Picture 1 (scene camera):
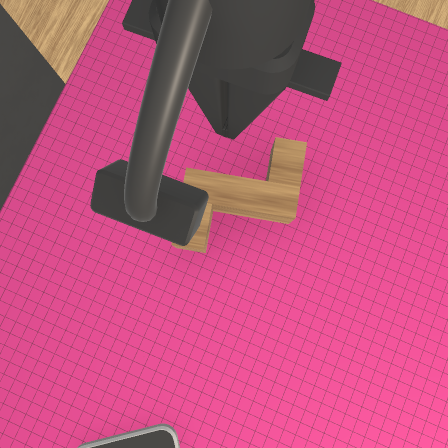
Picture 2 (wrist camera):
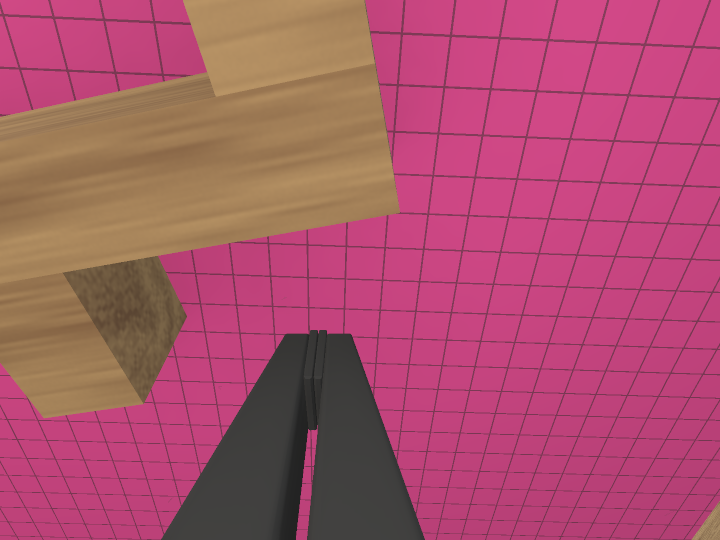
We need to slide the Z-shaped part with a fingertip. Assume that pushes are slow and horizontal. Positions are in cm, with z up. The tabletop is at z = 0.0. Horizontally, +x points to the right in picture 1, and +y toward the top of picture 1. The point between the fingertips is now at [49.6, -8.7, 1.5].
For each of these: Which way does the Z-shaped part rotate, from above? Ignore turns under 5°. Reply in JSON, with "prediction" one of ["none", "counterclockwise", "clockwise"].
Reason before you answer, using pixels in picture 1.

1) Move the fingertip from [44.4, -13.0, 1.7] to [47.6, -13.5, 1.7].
Center of mass: [239, 196]
Path: [156, 182] to [200, 190]
The line of the push goes through the center of mass.
That leaves almost no lever to turn it.
Answer: {"prediction": "none"}
